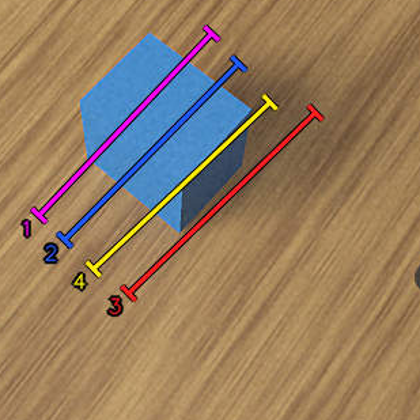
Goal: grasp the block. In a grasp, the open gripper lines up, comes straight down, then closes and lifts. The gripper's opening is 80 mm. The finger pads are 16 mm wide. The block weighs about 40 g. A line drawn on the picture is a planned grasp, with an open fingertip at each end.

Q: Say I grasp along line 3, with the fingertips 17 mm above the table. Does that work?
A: No.
